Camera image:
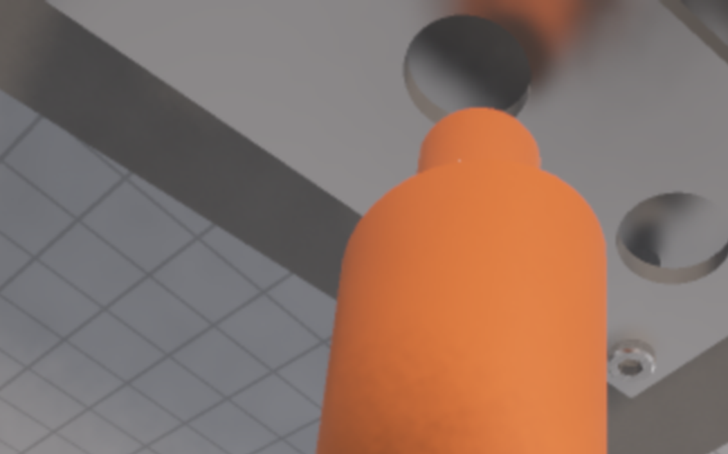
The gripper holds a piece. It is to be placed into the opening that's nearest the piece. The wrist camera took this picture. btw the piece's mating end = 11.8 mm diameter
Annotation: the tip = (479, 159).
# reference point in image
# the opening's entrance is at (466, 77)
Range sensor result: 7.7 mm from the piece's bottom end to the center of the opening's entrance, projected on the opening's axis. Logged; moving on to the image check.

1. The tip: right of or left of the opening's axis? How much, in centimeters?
right, 0.28 cm
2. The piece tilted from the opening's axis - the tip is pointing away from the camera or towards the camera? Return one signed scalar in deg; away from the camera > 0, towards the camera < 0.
1
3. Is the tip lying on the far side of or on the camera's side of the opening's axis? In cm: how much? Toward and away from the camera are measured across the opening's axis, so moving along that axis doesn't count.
far side, 0.25 cm
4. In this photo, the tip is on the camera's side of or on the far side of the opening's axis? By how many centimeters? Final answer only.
far side, 0.25 cm
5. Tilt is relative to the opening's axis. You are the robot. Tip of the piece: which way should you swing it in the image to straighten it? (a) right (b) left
a
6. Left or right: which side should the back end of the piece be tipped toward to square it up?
Left
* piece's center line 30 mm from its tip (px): (462, 401)
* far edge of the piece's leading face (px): (468, 205)
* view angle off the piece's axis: 39°
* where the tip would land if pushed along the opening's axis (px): (489, 106)
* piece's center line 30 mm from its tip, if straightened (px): (430, 401)
